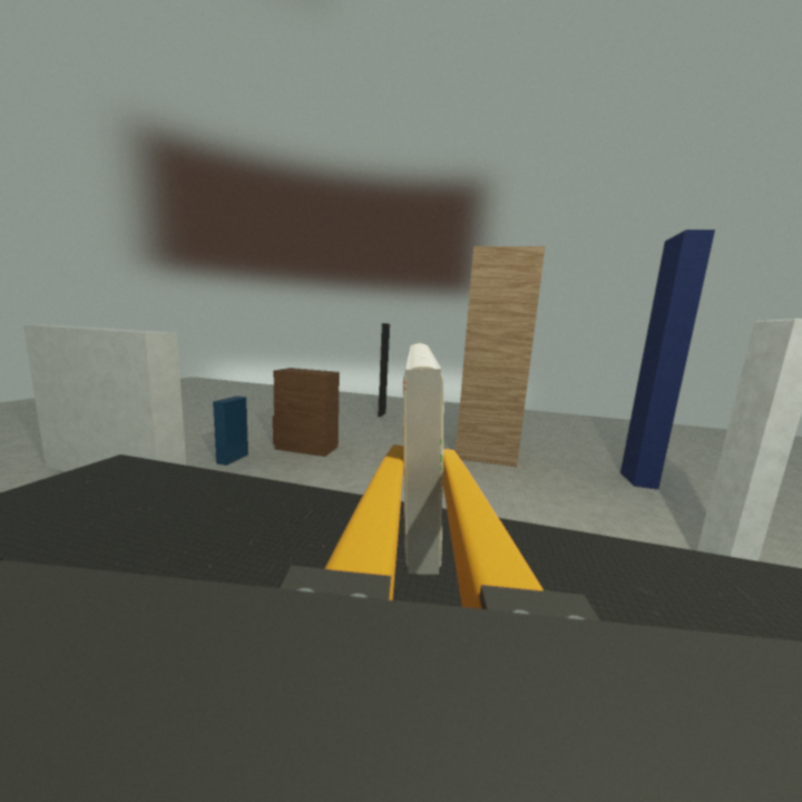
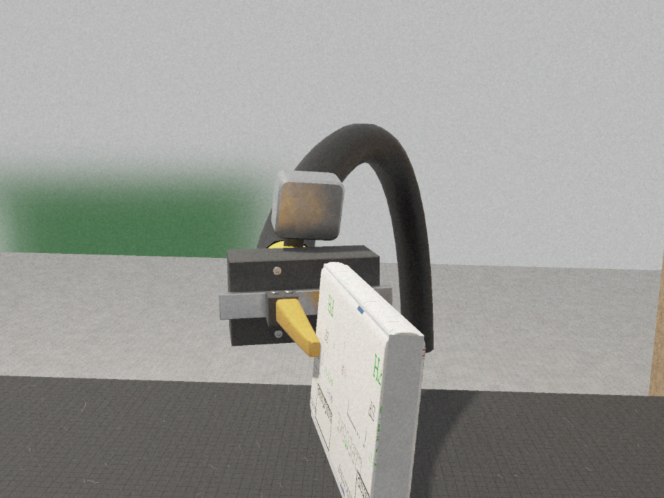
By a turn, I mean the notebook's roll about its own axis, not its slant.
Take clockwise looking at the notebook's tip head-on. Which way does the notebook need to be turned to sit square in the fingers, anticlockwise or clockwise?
Anticlockwise

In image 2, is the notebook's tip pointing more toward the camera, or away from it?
Toward

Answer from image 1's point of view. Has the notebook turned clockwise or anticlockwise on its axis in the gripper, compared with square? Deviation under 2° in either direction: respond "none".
Anticlockwise

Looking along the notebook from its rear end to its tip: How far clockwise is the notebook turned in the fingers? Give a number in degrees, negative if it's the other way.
-5.5

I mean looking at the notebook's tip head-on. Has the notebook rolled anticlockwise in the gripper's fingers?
No
